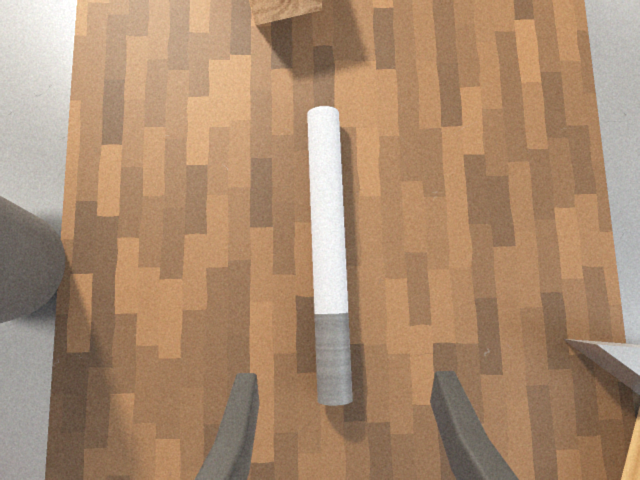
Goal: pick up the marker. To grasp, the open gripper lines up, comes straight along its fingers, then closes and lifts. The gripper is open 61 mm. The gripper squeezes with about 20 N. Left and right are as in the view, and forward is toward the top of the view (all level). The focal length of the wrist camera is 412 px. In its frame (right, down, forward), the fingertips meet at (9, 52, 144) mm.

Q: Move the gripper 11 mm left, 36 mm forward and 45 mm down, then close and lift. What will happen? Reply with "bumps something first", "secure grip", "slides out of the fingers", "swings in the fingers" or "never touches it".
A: secure grip

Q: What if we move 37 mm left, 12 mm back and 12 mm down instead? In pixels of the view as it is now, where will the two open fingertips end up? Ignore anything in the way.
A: (162, 415) and (326, 413)

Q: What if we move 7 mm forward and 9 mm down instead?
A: (262, 365) and (424, 364)

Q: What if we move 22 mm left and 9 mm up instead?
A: (185, 397) and (372, 394)

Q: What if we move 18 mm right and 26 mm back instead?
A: (308, 470) and (486, 468)
